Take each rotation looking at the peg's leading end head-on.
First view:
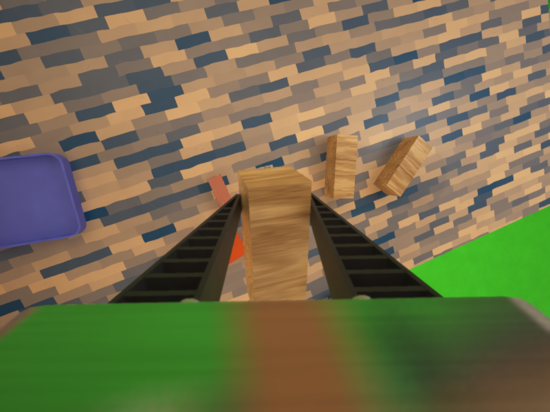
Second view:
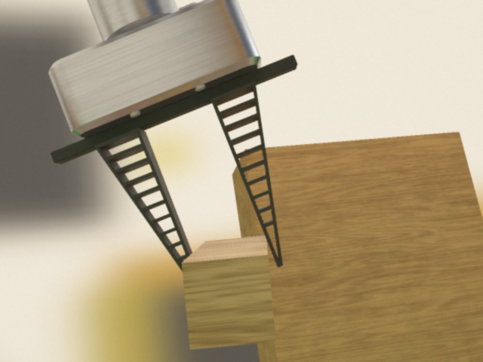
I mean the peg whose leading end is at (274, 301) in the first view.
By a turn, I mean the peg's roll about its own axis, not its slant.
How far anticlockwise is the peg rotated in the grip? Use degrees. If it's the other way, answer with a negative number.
-16
